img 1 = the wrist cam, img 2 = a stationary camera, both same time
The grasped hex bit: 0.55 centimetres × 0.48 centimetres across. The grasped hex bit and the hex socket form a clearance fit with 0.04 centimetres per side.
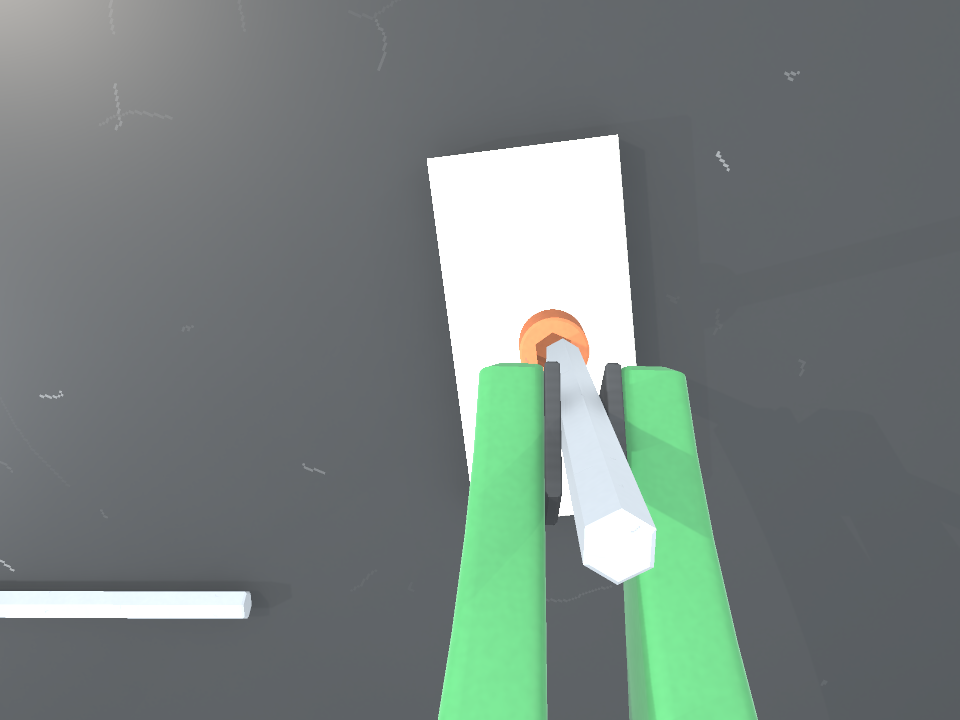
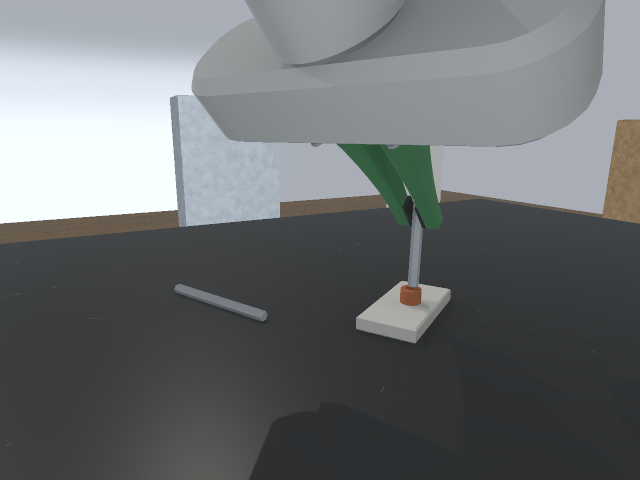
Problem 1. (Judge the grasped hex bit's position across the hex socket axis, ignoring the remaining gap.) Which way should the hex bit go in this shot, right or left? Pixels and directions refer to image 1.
It should go left.
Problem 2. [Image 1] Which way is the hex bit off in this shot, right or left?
It's off to the right.
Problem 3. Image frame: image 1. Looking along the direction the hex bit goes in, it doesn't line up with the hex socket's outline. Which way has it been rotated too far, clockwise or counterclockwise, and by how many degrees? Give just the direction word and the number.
clockwise 8
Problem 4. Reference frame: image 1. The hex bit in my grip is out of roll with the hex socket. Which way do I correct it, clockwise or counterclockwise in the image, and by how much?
Counterclockwise, by 8°.
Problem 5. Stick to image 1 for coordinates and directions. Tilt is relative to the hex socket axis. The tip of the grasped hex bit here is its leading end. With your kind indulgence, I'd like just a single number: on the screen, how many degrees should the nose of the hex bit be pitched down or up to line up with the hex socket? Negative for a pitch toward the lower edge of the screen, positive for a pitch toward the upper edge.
+3°
